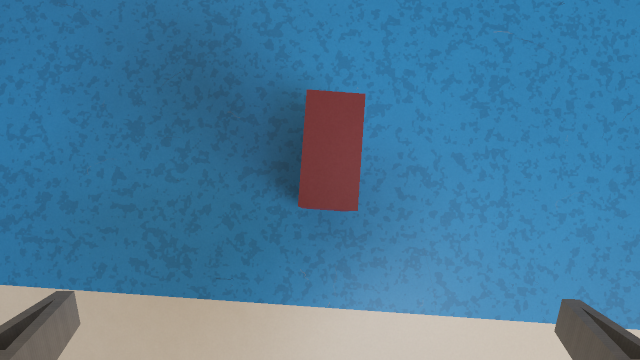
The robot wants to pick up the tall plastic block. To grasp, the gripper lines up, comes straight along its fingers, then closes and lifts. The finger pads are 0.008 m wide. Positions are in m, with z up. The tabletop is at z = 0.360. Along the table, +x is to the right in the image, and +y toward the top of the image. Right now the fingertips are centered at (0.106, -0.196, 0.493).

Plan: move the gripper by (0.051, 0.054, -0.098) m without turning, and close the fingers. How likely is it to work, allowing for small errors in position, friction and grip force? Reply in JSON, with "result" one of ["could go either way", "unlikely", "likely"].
{"result": "unlikely"}

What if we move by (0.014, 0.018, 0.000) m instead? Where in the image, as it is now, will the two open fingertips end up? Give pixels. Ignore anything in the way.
(148, 221) and (621, 230)

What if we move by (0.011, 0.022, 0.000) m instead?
(135, 201) and (607, 210)

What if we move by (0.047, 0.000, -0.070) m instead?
(307, 268) and (586, 272)

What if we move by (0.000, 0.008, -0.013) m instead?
(105, 262) and (529, 269)
